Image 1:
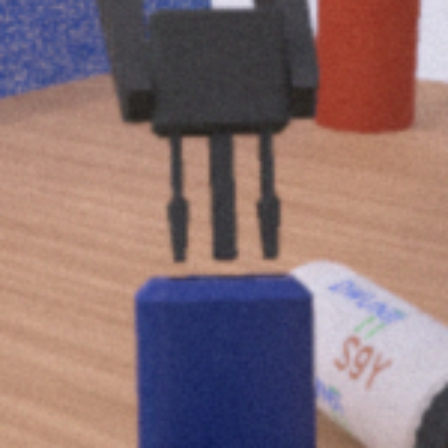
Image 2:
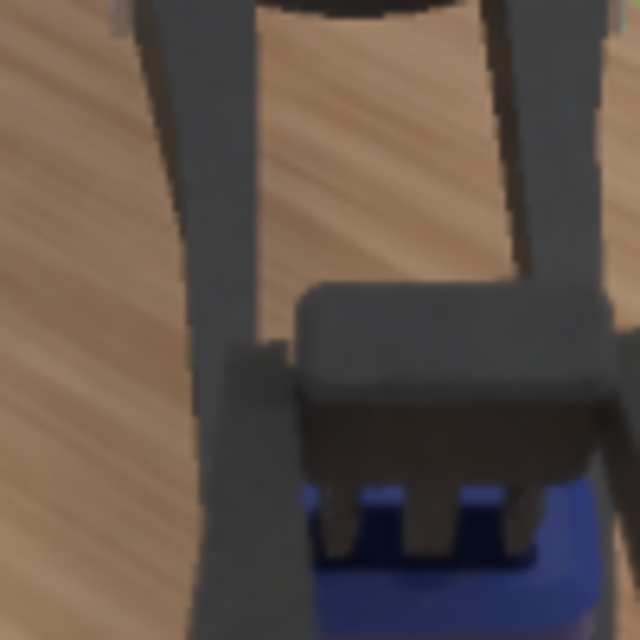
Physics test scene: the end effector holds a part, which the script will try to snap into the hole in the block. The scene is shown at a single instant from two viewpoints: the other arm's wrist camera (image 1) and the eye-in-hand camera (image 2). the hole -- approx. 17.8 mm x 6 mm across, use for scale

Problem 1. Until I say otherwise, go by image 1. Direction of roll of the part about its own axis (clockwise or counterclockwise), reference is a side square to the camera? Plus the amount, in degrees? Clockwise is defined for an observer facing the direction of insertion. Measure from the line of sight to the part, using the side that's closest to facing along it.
Counterclockwise, 5°

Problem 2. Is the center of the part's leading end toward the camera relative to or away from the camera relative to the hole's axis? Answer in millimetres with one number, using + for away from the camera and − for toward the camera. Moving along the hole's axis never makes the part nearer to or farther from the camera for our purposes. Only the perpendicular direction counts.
0

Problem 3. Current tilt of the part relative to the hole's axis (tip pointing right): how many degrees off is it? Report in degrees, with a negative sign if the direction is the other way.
+1

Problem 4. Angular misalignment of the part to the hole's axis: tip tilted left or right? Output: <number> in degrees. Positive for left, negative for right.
-1

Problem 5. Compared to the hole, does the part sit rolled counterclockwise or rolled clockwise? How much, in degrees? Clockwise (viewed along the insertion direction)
0°

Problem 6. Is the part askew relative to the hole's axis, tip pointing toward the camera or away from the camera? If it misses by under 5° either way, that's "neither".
Toward

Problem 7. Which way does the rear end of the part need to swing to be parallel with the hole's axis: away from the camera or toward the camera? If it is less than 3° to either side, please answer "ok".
Toward

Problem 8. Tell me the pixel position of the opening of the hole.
(226, 277)

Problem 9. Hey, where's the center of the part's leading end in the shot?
(225, 260)

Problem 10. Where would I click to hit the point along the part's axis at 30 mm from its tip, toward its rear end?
(217, 66)

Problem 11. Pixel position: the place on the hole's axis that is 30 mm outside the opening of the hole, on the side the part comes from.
(222, 79)

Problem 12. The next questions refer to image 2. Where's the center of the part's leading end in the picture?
(425, 521)

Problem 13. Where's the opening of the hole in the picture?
(422, 537)

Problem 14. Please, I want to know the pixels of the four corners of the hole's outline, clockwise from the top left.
(307, 503), (532, 500), (538, 571), (309, 574)

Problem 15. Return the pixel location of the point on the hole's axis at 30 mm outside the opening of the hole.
(440, 344)

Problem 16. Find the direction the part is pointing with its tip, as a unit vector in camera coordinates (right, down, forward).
[-0.02, 0.54, 0.84]

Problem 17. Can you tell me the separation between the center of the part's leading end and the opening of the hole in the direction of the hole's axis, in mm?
3 mm

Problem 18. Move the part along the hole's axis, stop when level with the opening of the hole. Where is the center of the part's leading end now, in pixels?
(423, 536)

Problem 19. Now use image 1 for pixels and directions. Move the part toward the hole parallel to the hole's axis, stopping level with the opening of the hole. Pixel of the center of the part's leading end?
(225, 277)

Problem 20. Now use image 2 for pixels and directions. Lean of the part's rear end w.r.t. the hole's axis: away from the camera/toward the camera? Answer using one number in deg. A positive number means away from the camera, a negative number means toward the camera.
-8
